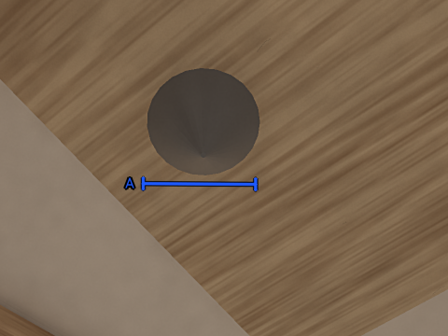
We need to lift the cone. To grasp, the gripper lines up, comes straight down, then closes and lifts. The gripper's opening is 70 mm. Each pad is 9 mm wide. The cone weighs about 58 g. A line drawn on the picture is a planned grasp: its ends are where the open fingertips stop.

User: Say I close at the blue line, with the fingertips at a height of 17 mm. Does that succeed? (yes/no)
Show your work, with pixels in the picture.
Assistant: Open fingertips: (143, 183) and (255, 184)
Way in: clear.
Between the pads: nothing. They close 6 mm to the side of it.
Answer: no
